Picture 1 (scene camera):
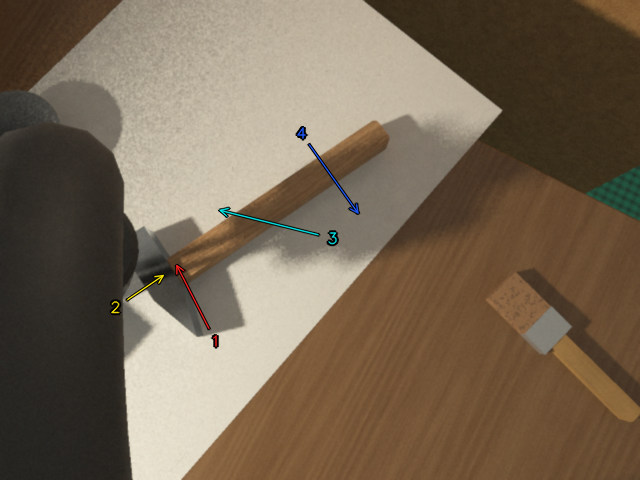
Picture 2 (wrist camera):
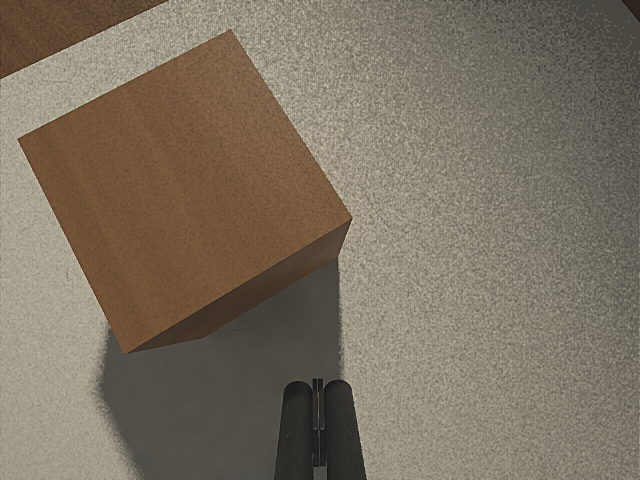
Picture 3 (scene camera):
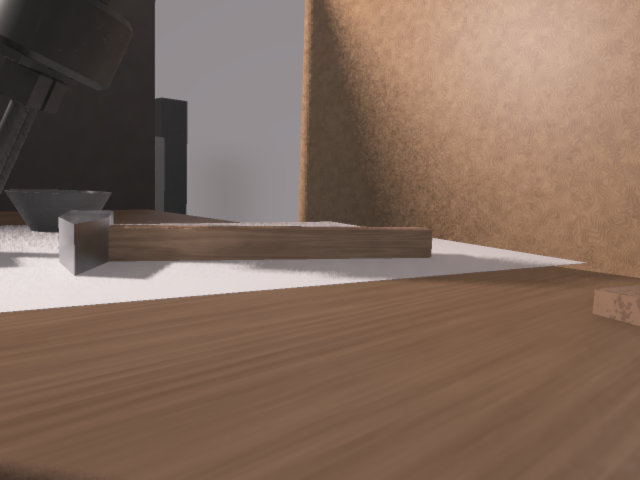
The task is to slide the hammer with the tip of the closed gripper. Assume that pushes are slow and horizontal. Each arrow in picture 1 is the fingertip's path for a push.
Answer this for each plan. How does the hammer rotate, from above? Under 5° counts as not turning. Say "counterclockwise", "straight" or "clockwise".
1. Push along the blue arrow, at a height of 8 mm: clockwise
